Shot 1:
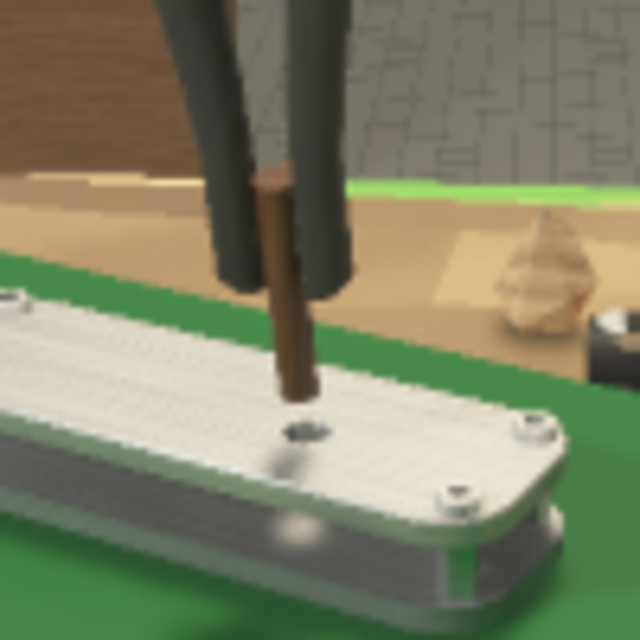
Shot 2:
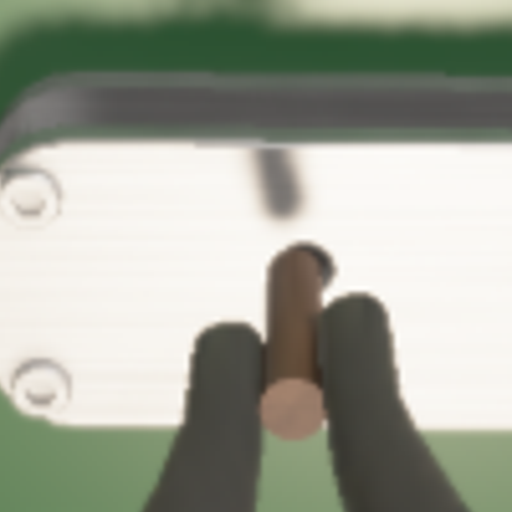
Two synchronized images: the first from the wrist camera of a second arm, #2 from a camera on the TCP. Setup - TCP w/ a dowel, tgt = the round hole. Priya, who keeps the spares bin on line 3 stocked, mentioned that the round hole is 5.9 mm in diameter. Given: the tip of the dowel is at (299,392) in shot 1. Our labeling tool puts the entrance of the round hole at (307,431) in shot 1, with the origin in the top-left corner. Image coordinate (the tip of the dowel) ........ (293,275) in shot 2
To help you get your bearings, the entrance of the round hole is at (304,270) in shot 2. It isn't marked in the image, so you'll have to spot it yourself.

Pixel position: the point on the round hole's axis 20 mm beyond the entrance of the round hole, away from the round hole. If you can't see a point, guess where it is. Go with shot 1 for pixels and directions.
(304,288)
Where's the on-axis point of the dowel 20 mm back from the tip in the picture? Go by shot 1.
(284,259)
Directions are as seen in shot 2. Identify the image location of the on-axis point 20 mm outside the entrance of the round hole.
(310,385)
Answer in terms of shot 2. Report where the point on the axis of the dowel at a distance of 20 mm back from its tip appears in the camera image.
(293,355)
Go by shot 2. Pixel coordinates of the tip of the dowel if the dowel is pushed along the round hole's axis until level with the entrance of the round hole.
(291,234)
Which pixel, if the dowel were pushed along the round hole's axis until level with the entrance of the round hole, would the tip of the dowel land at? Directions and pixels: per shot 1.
(300,446)
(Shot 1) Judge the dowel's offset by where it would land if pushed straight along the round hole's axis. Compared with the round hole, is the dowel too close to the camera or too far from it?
Too close
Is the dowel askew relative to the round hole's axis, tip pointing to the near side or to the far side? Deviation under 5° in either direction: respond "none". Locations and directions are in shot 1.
Far side
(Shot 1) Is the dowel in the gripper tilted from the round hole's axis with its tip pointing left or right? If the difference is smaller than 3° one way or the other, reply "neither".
Right
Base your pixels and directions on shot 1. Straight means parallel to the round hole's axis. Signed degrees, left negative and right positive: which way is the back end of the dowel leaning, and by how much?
-4°
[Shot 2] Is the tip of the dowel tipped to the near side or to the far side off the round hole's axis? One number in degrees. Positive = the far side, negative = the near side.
11
